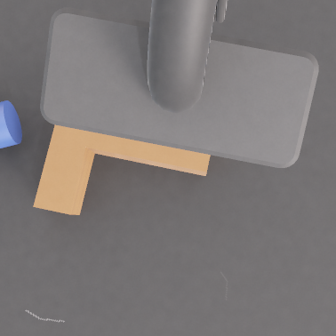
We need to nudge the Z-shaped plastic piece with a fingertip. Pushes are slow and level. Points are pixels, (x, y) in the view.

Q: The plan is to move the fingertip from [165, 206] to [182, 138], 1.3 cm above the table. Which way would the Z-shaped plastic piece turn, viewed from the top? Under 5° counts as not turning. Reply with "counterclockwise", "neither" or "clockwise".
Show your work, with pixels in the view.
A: In the view, it goes mostly up.
The center of mass is at [135, 141].
The push's line passes right of the center of mass.
Pushing up, right of the center of mass, turns it counterclockwise.
Answer: counterclockwise
